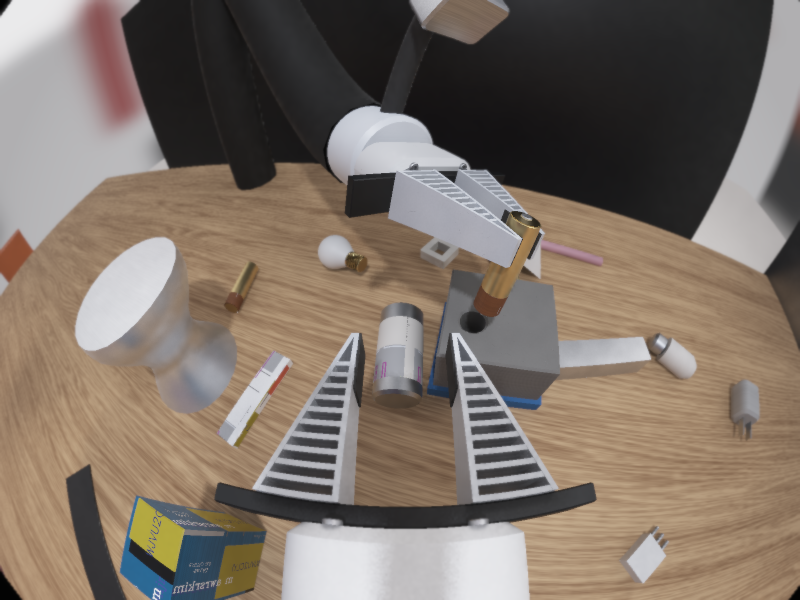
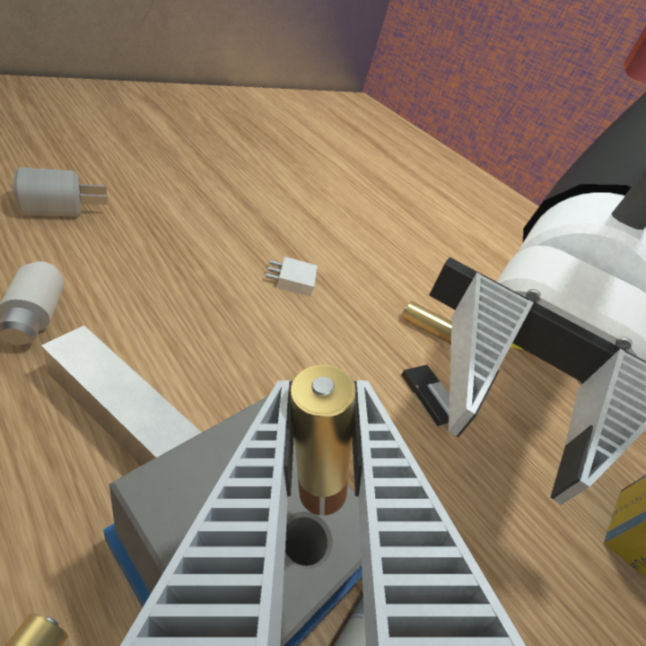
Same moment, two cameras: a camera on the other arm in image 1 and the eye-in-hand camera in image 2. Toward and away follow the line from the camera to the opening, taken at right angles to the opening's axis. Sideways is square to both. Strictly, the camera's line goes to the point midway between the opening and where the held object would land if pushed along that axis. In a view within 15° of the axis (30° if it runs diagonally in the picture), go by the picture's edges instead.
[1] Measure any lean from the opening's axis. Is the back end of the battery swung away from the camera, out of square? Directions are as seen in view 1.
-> Yes
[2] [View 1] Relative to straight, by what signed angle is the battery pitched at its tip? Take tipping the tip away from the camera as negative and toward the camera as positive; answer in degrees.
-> +13°
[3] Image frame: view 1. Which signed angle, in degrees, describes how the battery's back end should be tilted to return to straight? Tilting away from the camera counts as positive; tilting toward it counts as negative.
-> -13°
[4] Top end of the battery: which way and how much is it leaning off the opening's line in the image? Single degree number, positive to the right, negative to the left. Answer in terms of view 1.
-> 8°
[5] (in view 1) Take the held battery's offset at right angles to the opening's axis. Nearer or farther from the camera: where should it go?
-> farther
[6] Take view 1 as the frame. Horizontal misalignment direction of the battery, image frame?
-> right
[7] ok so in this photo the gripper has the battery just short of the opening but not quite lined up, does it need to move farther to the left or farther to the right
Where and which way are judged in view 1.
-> farther to the left
